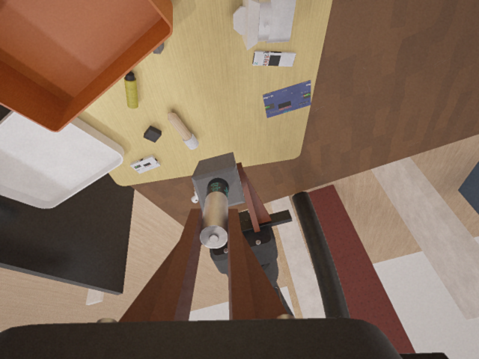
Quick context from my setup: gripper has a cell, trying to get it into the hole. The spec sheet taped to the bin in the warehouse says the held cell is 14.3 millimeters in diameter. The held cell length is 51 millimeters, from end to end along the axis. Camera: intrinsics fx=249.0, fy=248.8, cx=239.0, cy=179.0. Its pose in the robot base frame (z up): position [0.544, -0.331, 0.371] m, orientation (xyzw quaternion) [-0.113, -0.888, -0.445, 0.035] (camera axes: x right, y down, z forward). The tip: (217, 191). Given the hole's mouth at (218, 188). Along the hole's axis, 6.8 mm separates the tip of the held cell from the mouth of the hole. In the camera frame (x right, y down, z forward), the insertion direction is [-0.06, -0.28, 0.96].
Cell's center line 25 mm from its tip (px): (215, 211)
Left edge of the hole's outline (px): (207, 187)
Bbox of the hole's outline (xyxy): [207, 177, 229, 198]
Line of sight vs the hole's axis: 18°
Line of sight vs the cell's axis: 27°
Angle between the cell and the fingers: 8°
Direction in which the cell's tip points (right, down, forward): [-0.04, -0.41, 0.91]
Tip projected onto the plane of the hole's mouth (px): (217, 188)
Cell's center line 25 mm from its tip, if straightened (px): (216, 205)

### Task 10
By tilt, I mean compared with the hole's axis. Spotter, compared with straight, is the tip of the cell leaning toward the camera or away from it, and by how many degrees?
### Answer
Toward the camera, 8°

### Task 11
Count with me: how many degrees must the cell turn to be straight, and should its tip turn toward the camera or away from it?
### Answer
8 degrees, away from the camera.

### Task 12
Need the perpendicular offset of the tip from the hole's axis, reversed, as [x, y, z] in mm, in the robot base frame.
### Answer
[-0.4, 0.0, 0.0]

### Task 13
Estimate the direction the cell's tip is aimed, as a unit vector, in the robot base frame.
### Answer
[-0.02, 0.48, -0.88]
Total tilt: 8°
